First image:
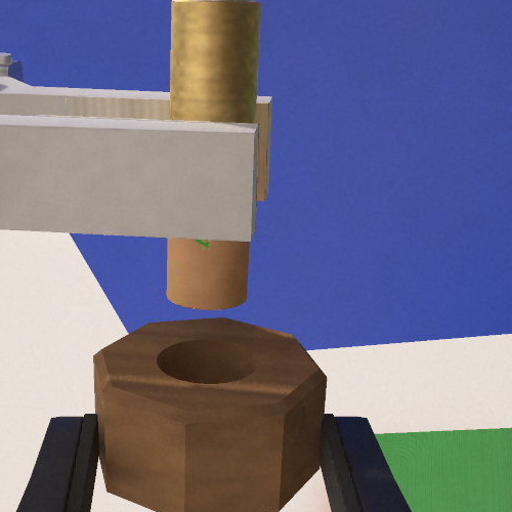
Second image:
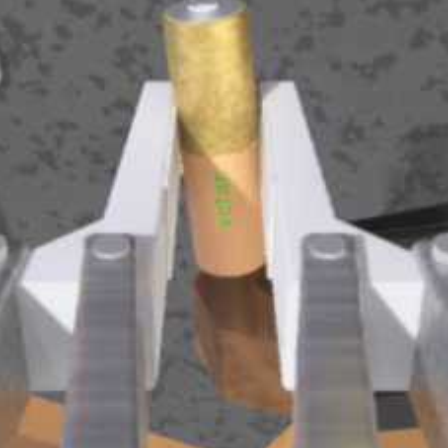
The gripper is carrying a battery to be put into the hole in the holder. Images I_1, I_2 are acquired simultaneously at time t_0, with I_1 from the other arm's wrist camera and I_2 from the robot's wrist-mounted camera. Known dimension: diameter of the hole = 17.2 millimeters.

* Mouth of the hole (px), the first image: (207, 360)
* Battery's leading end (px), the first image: (206, 298)
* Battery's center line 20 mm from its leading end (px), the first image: (210, 186)
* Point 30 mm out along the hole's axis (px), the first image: (211, 185)
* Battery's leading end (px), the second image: (232, 255)
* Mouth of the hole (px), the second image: (294, 272)
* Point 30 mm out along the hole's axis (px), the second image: (293, 138)
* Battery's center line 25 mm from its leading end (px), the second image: (219, 141)
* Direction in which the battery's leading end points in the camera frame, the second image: [0.10, 0.89, 0.45]
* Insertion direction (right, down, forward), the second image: [0.05, 0.89, 0.45]
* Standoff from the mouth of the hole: 6.4 mm
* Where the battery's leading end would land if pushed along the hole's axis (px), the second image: (233, 281)
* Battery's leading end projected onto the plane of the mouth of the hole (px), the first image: (205, 330)
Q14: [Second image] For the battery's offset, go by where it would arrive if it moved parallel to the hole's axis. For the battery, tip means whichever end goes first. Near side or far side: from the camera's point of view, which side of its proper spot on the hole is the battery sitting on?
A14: Near side
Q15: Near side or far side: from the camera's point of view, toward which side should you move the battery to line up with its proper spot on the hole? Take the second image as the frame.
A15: Far side
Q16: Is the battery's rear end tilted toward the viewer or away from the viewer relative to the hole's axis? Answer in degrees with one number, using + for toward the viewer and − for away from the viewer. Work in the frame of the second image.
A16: 0
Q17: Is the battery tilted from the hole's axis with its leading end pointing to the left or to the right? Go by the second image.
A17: Right
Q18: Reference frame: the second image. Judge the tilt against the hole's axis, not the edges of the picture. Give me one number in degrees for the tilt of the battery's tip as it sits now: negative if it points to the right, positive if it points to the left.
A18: -3°
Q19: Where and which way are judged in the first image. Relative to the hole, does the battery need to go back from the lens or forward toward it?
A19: Forward toward the lens, 12.4 mm.
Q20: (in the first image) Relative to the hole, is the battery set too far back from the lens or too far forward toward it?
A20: Too far back from the lens, 12.4 mm.
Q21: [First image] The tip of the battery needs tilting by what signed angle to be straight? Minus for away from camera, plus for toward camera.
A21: -3°
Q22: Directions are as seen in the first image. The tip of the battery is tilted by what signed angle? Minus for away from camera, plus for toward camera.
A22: +3°
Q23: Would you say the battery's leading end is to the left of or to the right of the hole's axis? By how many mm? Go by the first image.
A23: 0.4 mm left
